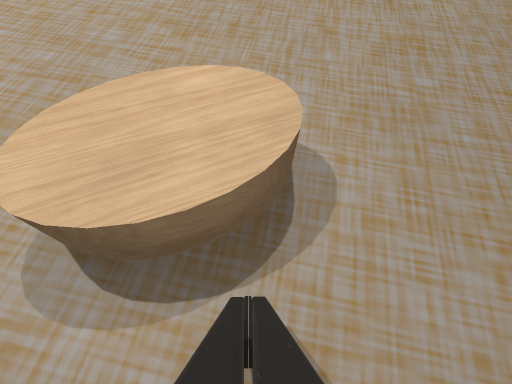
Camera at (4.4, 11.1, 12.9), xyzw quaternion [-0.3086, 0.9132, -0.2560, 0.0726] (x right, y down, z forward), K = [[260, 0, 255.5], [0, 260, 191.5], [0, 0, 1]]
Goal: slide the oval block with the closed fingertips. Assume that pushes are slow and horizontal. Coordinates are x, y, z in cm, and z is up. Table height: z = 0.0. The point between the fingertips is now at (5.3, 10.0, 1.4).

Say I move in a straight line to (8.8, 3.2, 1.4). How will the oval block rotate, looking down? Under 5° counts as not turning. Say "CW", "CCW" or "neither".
CCW
